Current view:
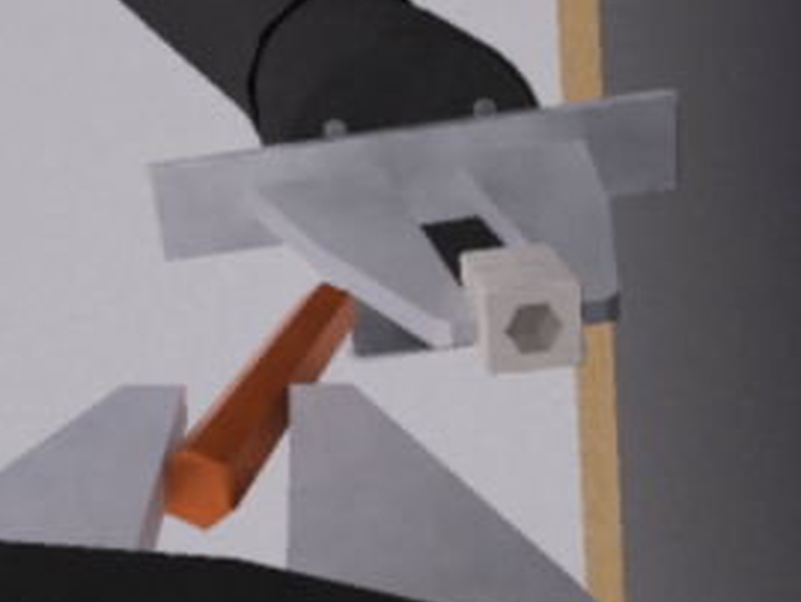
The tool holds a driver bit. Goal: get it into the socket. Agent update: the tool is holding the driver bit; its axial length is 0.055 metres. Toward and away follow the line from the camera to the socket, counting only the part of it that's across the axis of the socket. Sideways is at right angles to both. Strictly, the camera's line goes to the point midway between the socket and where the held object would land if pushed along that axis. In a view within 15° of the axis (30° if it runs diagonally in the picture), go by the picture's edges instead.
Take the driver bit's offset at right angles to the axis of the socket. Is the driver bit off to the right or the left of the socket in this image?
The left
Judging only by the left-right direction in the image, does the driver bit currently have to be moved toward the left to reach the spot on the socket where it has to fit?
No
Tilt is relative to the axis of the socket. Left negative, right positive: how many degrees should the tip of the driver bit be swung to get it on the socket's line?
-13°
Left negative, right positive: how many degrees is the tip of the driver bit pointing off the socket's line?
13°
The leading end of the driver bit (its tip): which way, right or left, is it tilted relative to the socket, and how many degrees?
Right, 13°
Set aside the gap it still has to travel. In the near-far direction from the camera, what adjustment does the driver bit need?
Move it farther from the camera.
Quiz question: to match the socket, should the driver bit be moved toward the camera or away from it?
Away from it
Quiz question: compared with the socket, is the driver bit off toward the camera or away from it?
Toward it
